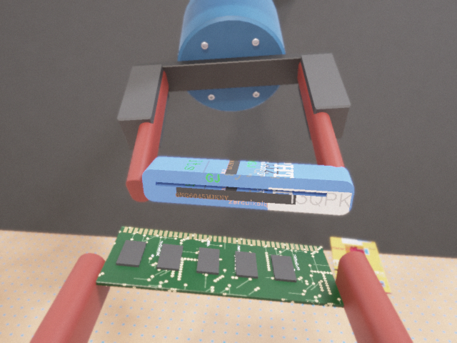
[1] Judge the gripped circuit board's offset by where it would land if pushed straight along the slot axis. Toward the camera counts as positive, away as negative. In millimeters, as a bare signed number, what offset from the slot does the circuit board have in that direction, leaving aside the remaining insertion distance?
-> -6.6
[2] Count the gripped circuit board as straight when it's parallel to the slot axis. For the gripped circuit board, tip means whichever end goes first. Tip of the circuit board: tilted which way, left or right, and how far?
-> 9° to the left
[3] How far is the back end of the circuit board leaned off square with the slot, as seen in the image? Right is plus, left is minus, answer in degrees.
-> 9°
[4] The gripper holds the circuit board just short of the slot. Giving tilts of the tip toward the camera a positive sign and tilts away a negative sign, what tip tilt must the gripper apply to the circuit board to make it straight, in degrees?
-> +2°
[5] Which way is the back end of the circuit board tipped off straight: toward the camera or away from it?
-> The back end is tipped toward the camera.
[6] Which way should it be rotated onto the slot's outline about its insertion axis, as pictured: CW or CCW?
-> CCW
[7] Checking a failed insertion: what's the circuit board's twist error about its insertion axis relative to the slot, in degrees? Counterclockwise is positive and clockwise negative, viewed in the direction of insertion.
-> -8°
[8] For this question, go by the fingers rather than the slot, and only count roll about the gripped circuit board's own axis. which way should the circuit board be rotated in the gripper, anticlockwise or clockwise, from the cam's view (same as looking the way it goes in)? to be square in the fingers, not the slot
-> anticlockwise
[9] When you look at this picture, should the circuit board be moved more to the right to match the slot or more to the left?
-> right
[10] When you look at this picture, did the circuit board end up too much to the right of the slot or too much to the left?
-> left
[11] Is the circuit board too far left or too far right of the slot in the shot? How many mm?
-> Left, 0.8 mm
